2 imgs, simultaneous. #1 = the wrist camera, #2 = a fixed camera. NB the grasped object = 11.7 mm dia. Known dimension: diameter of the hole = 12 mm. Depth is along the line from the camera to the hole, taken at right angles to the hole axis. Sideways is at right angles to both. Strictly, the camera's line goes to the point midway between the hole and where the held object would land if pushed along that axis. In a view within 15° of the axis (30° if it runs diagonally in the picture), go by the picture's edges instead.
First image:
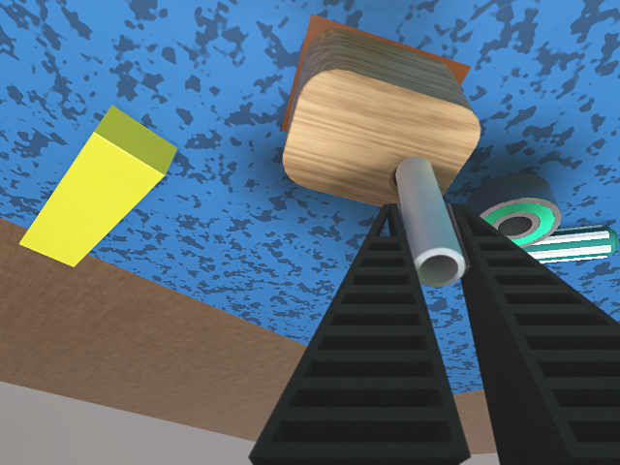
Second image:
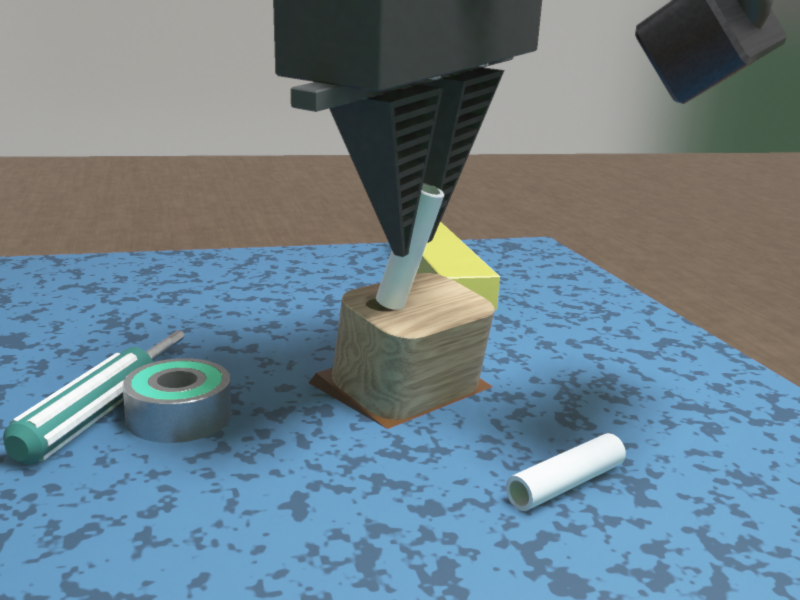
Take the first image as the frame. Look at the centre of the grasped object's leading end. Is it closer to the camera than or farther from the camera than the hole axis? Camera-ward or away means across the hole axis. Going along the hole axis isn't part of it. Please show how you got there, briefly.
The first image: tip at (413, 173), hole at (411, 178)
The second image: tip at (390, 301), hole at (381, 302)
Let g be the gap along the axis, d the offset away from the first image's camera, and s the offset to the right in the first image
s ≈ 1.3 mm
In the first image it looks -1.6 mm out along the axis: 0.61 g + 0.79 d - 0.01 s = -1.6
In the second image it looks 1.1 mm out along the axis: 0.9 g + 0.06 d - 0.44 s = 1.1
Solving: g = 2.1 mm, d = -3.6 mm
=> Closer
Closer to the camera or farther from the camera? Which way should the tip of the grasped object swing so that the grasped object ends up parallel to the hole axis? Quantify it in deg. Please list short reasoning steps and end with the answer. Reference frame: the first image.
Tip at (413, 173)
30 mm back along its center line: (426, 223)
If it were straight, that would be at (430, 236)
The difference has a component of 12.5 px closer to the camera
At about 2.61 px/mm, that's 12.5 / 2.61 = 4.8 mm
Its rear end leans asin(4.8 / 30) = 9° that way, so its tip points farther from the camera
=> 9° closer
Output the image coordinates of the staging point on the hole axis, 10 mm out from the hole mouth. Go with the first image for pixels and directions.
(415, 197)
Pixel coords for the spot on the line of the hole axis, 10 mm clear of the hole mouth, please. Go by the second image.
(384, 280)
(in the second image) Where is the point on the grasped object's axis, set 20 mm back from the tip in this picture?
(405, 257)
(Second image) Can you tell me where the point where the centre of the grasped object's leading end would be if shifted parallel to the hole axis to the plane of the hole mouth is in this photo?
(389, 306)
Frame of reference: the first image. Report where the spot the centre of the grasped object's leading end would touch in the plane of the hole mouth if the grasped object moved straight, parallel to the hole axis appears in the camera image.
(412, 169)
